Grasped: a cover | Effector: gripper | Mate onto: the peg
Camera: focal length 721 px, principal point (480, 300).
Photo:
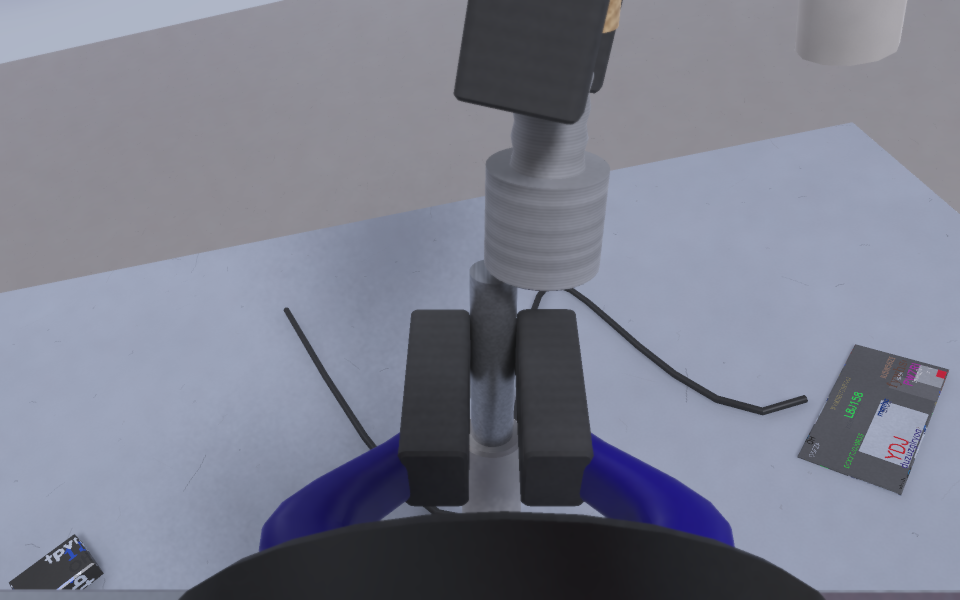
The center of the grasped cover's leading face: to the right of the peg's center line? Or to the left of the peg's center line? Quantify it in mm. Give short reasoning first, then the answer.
Leading end at (541, 263), peg at (493, 271)
Gap along the axis ≈ 2.2 mm
Pushed straight on, it lands at (540, 275)
Its miss has a component of 47.1 px to the right
Scale that way ≈ 6.63 px/mm
Offset = 47.1 / 6.63 = 7.1 mm
=> 7.1 mm right
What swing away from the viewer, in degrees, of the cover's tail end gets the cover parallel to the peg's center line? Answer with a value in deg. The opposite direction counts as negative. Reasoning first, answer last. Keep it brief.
If it were straight, the cover would be seen about 59° from end-on
It's seen about 62° from end-on
Its tail end leans 62 - 59 = 3° away from the viewer, so its leading end points toward the viewer
=> -3
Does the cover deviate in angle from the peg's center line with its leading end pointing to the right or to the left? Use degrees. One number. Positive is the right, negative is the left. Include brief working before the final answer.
Leading end at (541, 263)
20 mm back along its center line: (549, 131)
If it were straight, that would be at (548, 134)
The difference has a component of 1.6 px to the right
At about 7.5 px/mm, that's 1.6 / 7.5 = 0.2 mm
Its tail end leans asin(0.2 / 20) = 1° that way, so its leading end points to the left
=> -1
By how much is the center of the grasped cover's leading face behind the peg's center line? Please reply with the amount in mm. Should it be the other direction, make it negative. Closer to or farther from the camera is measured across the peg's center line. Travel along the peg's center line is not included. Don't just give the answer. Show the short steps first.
Leading end at (541, 263), peg at (493, 271)
Gap along the axis ≈ 2.2 mm
Pushed straight on, it lands at (540, 275)
Its miss has a component of 3.5 px toward the viewer
Scale that way ≈ 3.51 px/mm
Offset = 3.5 / 3.51 = 1.0 mm
=> -1.0
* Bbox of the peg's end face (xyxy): [469, 258, 518, 284]
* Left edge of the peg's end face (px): (469, 270)
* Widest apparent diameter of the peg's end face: 49 px
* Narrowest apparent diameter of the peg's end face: 26 px
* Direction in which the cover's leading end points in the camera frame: [-0.01, 0.86, 0.51]
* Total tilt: 3 degrees
